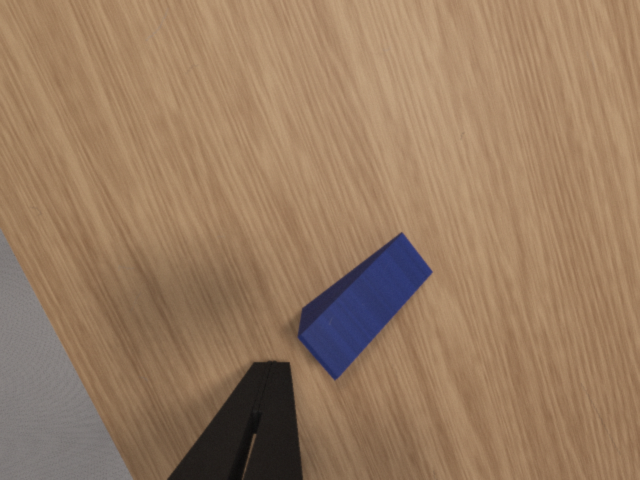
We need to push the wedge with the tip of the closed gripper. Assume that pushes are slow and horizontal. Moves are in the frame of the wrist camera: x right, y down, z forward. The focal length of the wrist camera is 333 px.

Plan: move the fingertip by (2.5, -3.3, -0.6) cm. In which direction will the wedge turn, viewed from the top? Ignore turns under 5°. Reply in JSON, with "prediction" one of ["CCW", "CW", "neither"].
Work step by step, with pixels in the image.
The push goes from (272, 369) to (321, 307).
In the image, it goes mostly up.
The center of mass is at (354, 308). Projected to the push's height, it's at (352, 302).
The push's line passes left of the center of mass.
Pushing up, left of the center of mass, turns it clockwise.
Answer: {"prediction": "CW"}
